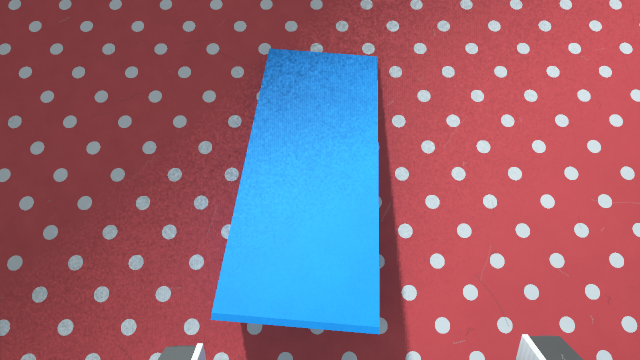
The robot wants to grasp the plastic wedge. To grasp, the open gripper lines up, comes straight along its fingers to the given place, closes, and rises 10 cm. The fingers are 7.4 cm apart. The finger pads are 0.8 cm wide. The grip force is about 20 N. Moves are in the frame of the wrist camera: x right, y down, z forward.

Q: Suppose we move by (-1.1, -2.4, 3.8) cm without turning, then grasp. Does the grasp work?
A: Yes.

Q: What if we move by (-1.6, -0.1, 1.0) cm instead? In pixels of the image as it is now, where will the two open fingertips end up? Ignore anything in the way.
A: (159, 333) and (438, 325)

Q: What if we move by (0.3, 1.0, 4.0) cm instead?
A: (250, 326) and (460, 320)
